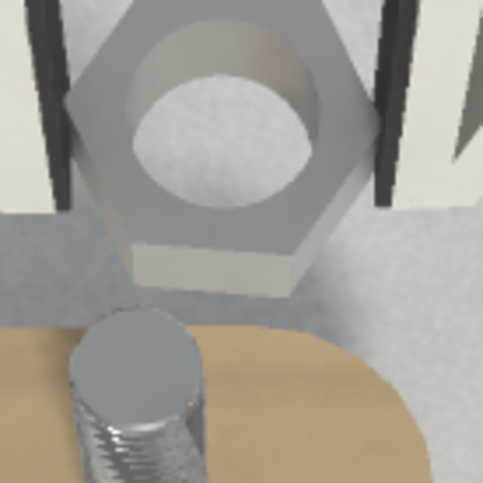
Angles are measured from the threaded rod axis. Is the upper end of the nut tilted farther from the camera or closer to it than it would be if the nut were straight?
closer
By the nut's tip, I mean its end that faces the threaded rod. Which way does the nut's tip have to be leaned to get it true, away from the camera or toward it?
Toward
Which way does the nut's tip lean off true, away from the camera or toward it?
Away
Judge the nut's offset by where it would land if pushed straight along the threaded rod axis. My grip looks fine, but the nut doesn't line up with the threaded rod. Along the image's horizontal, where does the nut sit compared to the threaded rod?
To the right of it.
